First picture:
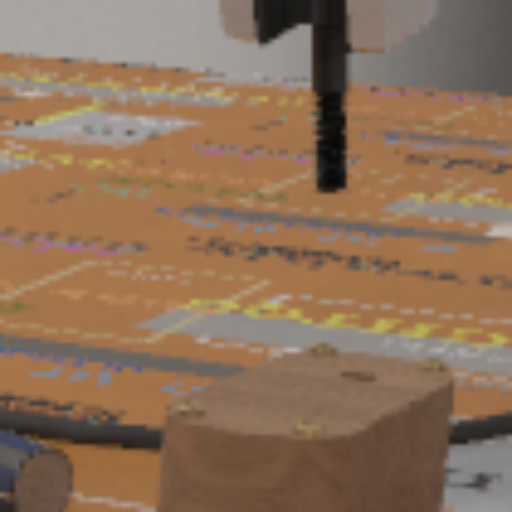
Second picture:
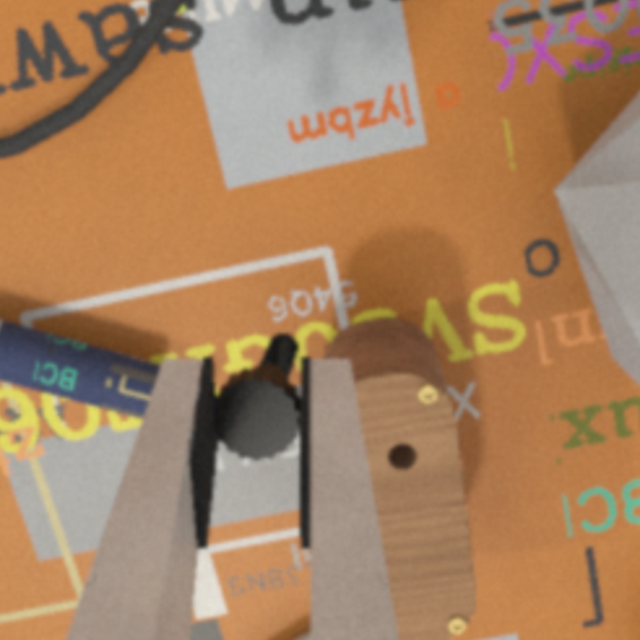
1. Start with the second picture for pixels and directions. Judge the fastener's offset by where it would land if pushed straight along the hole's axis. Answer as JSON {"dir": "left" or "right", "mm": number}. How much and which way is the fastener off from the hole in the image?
{"dir": "left", "mm": 22.3}

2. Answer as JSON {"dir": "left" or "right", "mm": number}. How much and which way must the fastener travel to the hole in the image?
{"dir": "right", "mm": 22.3}

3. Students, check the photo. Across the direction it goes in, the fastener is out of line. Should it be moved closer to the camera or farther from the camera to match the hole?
Farther

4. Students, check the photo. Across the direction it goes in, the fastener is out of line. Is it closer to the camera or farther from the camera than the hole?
Closer

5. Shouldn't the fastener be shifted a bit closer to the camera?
No

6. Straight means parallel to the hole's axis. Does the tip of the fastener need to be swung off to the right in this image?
No.
